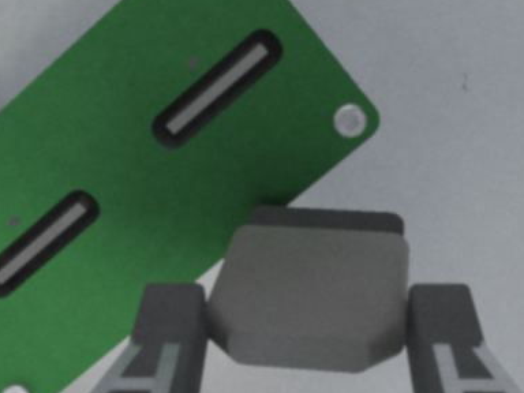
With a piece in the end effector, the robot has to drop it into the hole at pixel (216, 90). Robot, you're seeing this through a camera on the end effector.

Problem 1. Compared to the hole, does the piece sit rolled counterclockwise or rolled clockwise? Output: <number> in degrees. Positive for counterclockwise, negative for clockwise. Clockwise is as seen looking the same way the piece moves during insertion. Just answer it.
-39
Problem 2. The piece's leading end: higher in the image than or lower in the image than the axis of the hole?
Lower
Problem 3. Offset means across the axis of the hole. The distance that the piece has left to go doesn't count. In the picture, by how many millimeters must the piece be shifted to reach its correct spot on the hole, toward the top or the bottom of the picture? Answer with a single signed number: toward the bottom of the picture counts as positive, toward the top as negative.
-25 mm
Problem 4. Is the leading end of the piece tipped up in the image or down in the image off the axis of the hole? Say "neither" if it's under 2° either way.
Up
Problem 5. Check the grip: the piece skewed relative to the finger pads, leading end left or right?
Right
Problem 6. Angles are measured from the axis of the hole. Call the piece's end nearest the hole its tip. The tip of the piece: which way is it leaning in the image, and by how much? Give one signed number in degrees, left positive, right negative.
-12°
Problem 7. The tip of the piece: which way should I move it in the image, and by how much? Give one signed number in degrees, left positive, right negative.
12°
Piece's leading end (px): (326, 223)
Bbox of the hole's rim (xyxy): [151, 29, 282, 148]
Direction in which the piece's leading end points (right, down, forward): [0.14, -0.52, 0.84]
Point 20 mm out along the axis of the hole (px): (213, 108)
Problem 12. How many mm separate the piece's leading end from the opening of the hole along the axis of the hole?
Can't tell exactly from nearly end-on: about 1 to 18 mm. A side view would settle it.
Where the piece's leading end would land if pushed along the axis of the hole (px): (322, 211)
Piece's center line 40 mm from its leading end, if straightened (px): (353, 306)
